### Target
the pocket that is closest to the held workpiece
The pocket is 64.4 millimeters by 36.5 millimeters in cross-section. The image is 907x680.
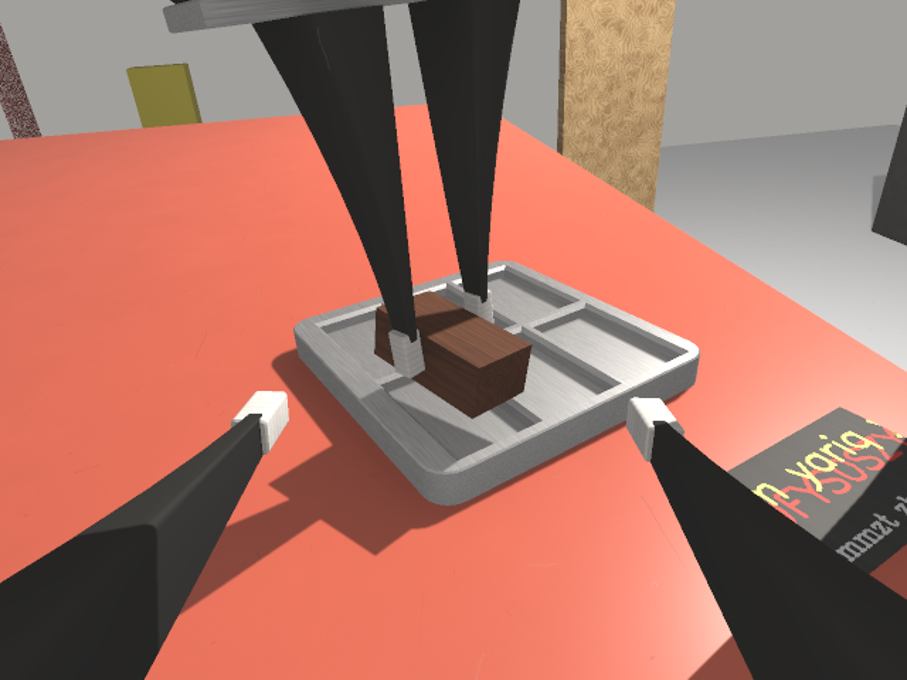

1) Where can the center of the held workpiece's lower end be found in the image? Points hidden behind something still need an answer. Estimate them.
(446, 372)
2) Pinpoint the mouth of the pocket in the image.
(452, 399)
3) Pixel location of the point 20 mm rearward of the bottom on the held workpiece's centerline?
(451, 329)
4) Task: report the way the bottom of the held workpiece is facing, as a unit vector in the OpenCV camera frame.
[-0.10, 0.87, 0.48]
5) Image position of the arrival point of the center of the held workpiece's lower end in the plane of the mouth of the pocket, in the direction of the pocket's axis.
(448, 400)
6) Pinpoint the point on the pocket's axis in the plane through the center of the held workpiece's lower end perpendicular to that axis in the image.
(450, 371)
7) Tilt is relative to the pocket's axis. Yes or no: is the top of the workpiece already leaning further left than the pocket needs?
no
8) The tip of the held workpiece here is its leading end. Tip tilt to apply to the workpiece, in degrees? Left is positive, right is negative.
-9°
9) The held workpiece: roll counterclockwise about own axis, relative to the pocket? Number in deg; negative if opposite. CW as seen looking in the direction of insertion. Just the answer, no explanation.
12
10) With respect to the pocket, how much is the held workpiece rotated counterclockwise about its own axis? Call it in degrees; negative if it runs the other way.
12
